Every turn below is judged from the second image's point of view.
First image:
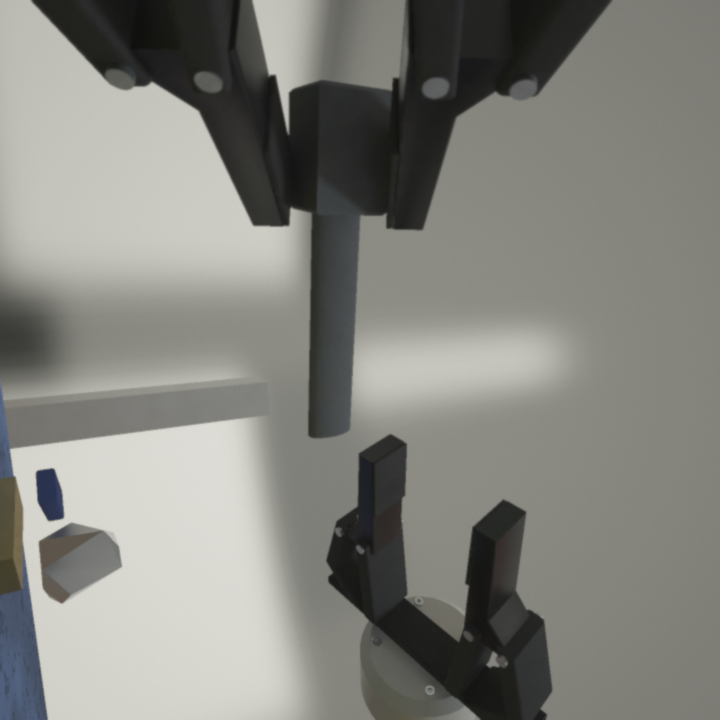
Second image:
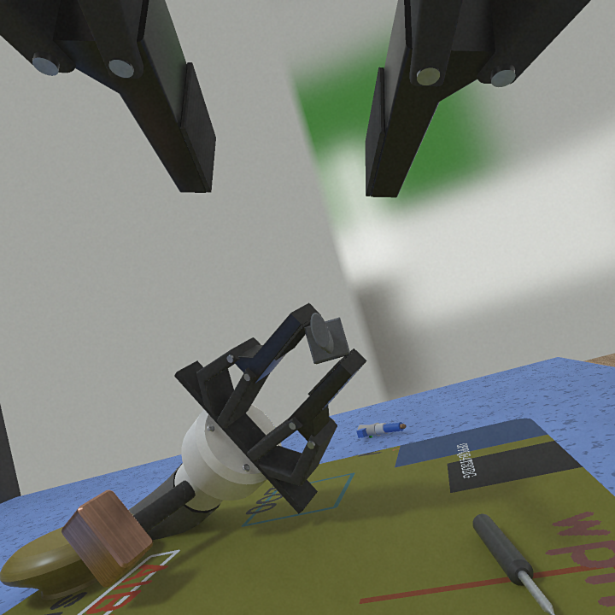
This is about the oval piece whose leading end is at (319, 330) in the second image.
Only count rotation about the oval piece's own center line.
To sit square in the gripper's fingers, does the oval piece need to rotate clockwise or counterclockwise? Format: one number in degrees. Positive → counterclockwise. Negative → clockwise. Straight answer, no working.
+29
